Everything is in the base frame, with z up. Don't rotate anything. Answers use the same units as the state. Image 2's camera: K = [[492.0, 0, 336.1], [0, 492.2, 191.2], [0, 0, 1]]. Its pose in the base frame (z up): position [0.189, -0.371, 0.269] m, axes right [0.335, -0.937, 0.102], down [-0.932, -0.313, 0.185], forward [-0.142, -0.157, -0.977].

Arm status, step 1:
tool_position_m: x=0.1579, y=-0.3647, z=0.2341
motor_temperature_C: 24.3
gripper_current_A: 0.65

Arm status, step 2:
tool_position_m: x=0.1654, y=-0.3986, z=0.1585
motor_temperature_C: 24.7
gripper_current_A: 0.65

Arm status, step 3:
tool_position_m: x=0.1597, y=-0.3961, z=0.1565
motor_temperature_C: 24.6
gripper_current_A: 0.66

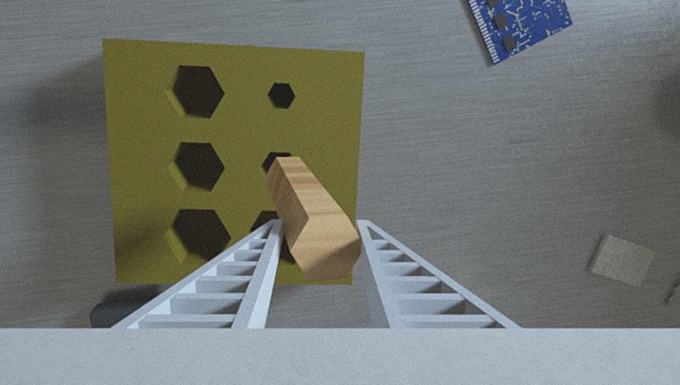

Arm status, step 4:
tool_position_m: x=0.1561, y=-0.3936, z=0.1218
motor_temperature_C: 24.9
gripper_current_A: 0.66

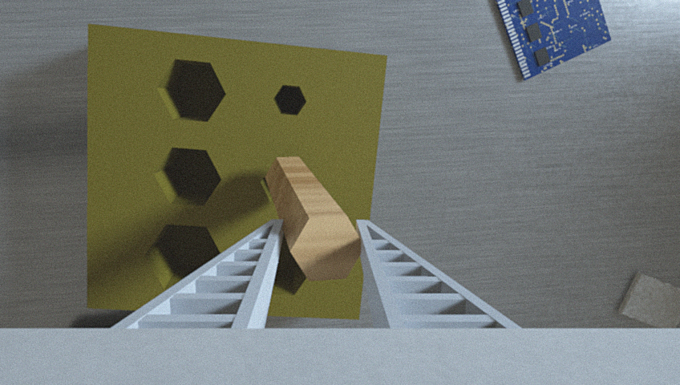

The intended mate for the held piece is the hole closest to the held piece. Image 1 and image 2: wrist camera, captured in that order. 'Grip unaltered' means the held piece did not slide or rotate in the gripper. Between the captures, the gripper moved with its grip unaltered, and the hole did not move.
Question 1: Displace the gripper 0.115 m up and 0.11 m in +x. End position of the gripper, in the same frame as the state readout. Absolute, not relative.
x=0.2661, y=-0.3936, z=0.2368
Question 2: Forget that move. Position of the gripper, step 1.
x=0.1579, y=-0.3647, z=0.2341
